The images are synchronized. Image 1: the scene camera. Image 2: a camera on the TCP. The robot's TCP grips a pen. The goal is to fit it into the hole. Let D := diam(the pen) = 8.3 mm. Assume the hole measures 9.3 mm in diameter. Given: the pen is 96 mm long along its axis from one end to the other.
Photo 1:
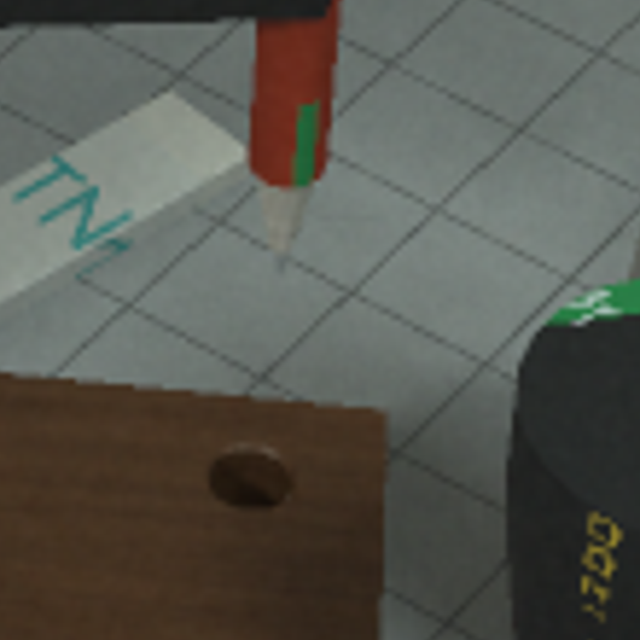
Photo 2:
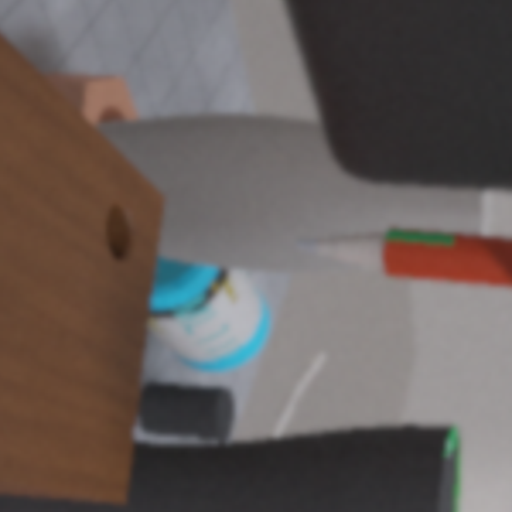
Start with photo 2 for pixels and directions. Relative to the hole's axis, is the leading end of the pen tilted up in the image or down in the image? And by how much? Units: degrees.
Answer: 1° up
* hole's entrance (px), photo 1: (250, 476)
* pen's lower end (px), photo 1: (278, 273)
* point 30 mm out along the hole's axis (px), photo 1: (278, 279)
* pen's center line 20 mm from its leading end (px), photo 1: (289, 136)
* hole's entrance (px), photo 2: (120, 232)
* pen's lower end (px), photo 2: (295, 244)
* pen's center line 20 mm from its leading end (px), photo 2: (409, 253)
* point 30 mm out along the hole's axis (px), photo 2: (290, 244)
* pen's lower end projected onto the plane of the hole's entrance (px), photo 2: (120, 231)
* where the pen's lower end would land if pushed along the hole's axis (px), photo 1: (249, 476)
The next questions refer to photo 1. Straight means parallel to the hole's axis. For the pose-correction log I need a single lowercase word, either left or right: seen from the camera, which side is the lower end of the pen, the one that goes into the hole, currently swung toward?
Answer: right
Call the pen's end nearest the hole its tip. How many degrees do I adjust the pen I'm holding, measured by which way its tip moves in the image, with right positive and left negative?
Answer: -3°
